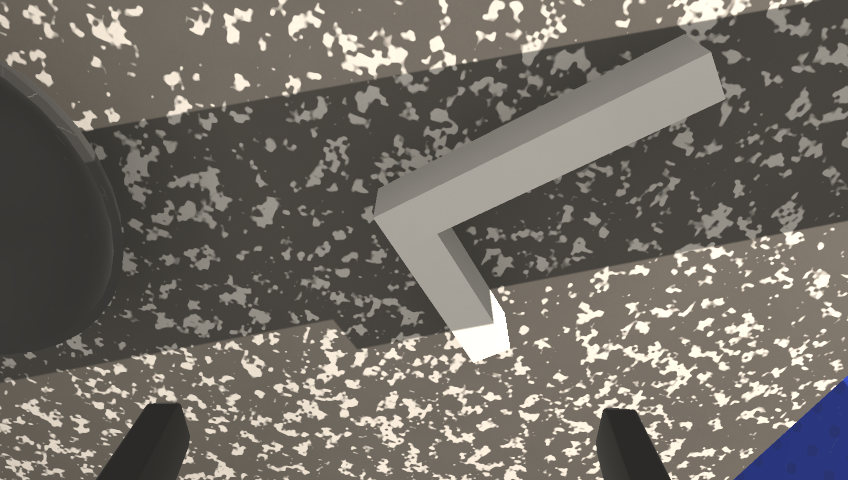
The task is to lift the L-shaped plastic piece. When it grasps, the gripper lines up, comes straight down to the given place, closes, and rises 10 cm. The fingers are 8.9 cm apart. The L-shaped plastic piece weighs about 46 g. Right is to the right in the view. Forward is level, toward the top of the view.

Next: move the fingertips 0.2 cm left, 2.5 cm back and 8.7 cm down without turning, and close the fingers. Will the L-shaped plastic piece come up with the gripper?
Yes

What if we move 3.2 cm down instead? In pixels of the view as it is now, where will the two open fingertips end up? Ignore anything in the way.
(228, 323) and (570, 327)

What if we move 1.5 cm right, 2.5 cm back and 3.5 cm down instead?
(299, 388) and (611, 392)
